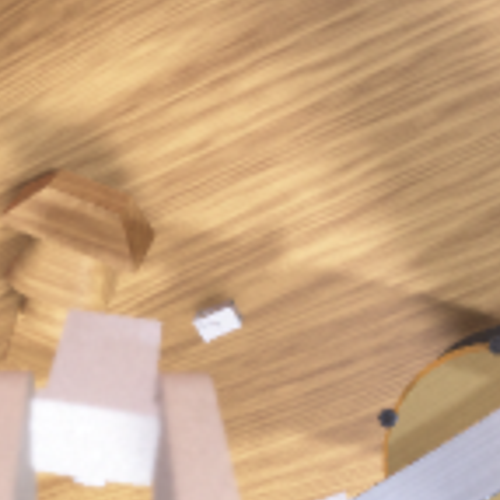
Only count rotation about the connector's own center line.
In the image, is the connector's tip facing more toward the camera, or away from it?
away
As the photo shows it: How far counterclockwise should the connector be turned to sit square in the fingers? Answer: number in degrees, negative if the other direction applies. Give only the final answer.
4
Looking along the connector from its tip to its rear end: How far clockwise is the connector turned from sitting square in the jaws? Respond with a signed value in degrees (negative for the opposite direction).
-4
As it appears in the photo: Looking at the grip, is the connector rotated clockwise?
yes
